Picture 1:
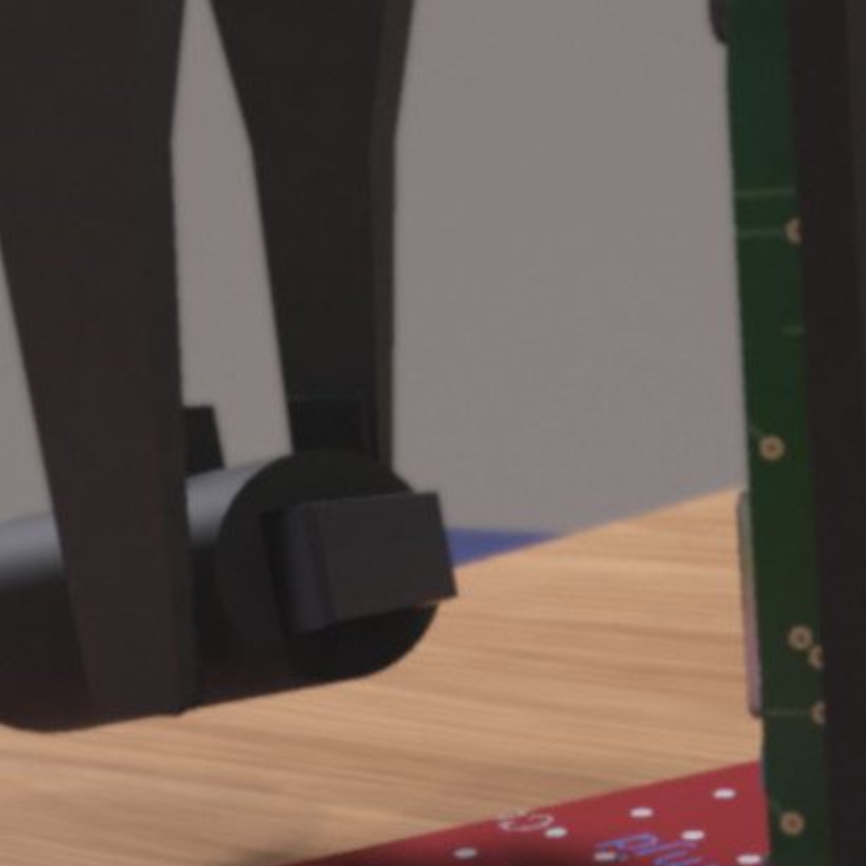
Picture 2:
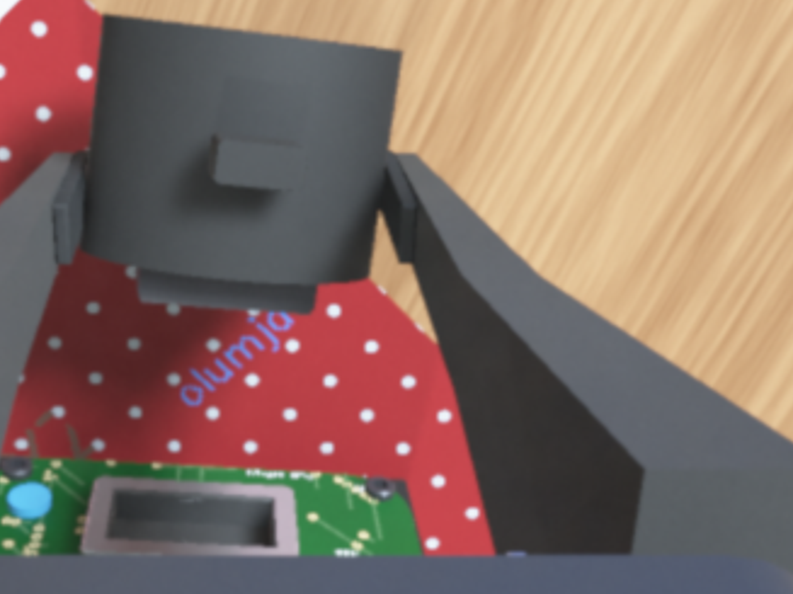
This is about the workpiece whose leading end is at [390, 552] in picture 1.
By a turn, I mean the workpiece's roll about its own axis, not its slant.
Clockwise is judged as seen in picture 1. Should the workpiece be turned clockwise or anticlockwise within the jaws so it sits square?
Anticlockwise
